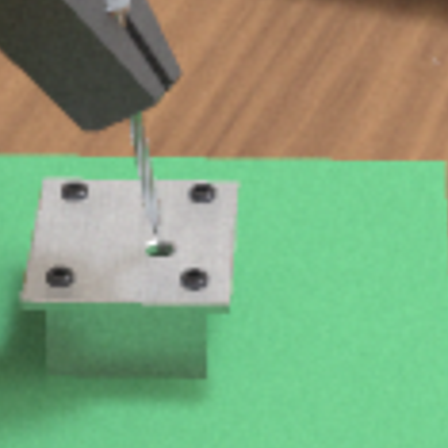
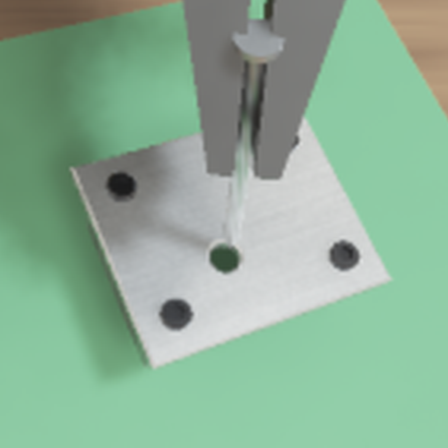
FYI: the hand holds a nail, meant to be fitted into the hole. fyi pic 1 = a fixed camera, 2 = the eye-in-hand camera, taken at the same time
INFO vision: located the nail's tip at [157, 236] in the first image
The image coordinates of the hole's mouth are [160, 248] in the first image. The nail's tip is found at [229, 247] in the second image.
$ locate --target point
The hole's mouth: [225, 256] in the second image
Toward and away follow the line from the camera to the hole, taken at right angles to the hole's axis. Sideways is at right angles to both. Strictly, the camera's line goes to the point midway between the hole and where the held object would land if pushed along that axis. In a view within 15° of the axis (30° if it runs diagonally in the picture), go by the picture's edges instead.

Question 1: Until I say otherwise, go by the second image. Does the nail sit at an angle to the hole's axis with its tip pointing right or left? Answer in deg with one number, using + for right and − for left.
9
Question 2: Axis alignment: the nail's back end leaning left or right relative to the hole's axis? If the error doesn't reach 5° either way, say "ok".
left
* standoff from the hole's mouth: 1.8 mm
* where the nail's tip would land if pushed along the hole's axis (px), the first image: [157, 246]
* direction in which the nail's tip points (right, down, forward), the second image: [-0.05, 0.51, 0.86]
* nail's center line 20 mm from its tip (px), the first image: [137, 126]
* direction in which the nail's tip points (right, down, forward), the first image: [0.15, 0.89, 0.42]
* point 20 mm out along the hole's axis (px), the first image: [158, 131]
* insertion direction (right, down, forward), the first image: [0.01, 0.94, 0.35]
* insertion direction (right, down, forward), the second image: [-0.19, 0.42, 0.89]
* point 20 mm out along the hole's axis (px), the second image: [259, 190]
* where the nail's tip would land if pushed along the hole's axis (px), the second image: [227, 252]
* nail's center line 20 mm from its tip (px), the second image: [241, 165]
